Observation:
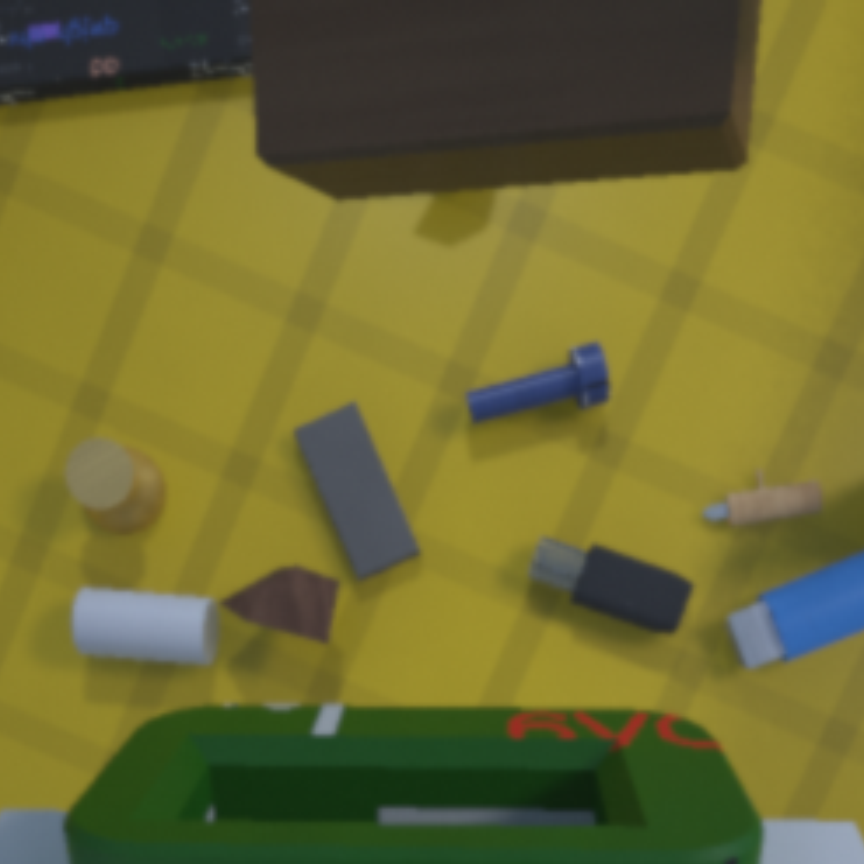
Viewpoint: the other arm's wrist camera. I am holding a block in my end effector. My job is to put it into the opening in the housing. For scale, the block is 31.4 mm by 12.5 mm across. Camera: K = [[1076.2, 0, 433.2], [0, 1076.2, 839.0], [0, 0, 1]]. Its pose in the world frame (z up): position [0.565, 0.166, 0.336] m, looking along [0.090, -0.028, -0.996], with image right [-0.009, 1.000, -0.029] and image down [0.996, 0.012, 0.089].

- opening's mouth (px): (394, 775)
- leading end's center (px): (503, 168)
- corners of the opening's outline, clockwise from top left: (206, 742), (596, 746), (615, 814), (164, 808)
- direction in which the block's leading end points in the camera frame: [0.00, 0.94, 0.34]
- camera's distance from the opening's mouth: 8.3 cm
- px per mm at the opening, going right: 13.0
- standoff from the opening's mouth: 40.9 mm
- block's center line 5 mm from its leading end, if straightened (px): (505, 80)
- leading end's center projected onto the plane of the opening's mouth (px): (490, 729)
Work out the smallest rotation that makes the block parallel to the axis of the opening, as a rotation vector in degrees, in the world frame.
[0, 6, 0]
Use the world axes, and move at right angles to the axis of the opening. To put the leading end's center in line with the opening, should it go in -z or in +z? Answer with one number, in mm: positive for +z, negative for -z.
9.8
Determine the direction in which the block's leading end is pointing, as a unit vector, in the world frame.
[0.97, 0.00, -0.26]
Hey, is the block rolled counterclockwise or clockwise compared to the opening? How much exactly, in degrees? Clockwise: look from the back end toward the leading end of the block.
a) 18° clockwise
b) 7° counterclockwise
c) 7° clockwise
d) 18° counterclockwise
a
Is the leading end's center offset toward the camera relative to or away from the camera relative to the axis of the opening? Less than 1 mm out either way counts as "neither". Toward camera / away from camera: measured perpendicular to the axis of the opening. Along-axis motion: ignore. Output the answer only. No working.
away
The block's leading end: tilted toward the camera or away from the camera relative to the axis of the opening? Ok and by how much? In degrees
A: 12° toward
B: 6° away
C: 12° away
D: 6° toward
D
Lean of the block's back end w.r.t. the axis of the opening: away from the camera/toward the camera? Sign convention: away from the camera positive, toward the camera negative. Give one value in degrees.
6
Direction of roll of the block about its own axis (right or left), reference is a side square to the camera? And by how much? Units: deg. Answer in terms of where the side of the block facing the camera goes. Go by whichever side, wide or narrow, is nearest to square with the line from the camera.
left, 16°
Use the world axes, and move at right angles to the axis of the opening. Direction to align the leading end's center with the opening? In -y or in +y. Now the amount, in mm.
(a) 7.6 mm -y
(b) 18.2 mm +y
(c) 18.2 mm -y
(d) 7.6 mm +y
a
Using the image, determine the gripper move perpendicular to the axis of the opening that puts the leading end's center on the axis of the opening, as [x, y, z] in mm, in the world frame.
[3.7, -7.6, 9.8]
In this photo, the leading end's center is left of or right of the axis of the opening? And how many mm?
right, 7.8 mm
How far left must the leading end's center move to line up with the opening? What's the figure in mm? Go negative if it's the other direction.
7.8
